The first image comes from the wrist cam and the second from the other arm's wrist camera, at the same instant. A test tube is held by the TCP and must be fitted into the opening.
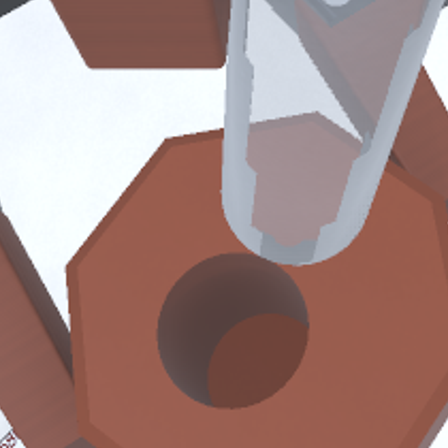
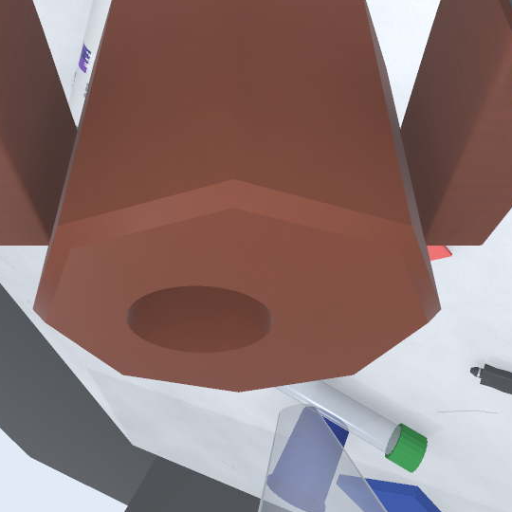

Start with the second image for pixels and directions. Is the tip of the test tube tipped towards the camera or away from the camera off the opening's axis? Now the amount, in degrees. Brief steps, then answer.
If it were straight, the test tube would be seen about 72° from end-on
It's seen about 73° from end-on
Its tail end leans 73 - 72 = 1° away from the camera, so its tip points towards the camera
So: Towards, 1°
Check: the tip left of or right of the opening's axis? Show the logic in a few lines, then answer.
Tip at (297, 410), opening at (200, 322)
Gap along the axis ≈ 11.3 mm
Pushed straight in, it lands at (291, 308)
Its miss has a component of 91.6 px right
Scale that way ≈ 8.71 px/mm
Offset = 91.6 / 8.71 = 10.5 mm
So: Right
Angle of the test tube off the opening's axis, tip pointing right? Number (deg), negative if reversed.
-9
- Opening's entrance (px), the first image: (233, 329)
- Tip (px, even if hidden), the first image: (288, 229)
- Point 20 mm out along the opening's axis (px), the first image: (210, 298)
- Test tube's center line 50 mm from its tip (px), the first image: (326, 40)
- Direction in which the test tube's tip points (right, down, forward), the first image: [-0.13, 0.48, 0.87]
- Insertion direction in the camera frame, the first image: [0.00, 0.42, 0.91]
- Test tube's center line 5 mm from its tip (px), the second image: (307, 463)
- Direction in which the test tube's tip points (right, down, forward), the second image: [-0.15, -0.77, 0.62]
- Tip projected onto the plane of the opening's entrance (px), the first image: (296, 251)
